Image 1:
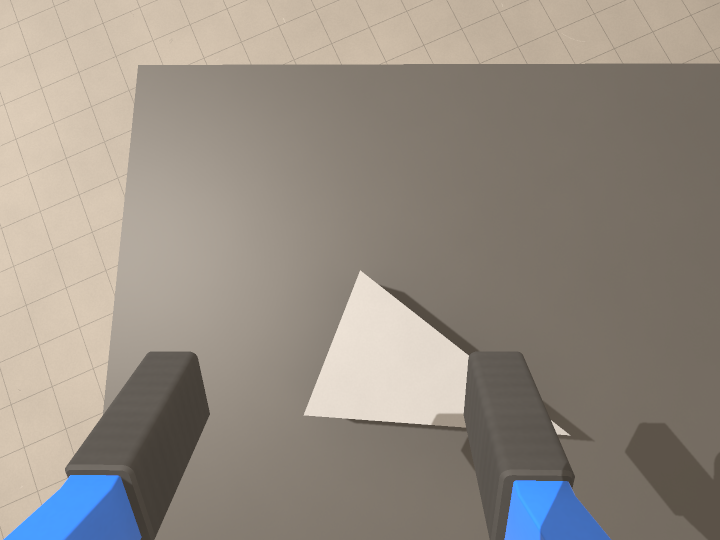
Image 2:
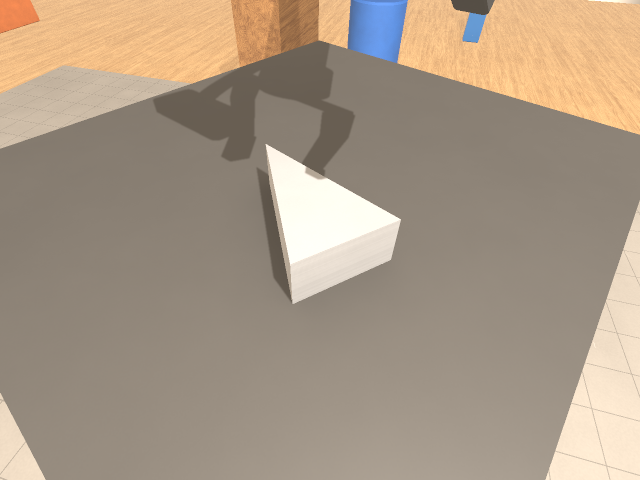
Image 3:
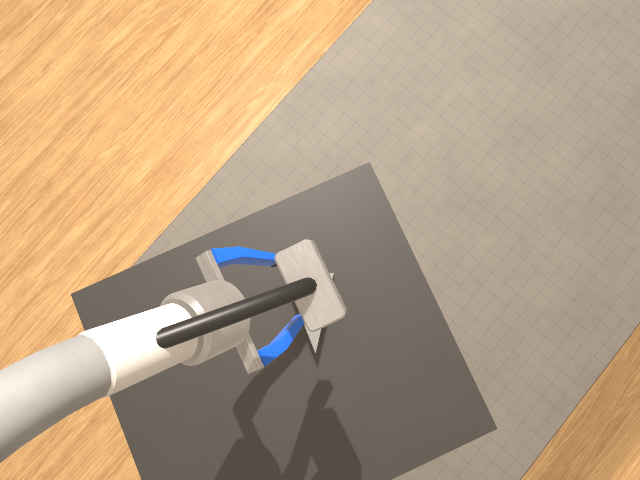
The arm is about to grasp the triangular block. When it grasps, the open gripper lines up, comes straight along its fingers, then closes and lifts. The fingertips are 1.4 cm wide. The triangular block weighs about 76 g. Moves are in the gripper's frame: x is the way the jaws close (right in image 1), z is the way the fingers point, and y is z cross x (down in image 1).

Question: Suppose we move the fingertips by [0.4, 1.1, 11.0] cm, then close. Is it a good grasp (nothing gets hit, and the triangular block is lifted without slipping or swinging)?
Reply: No.
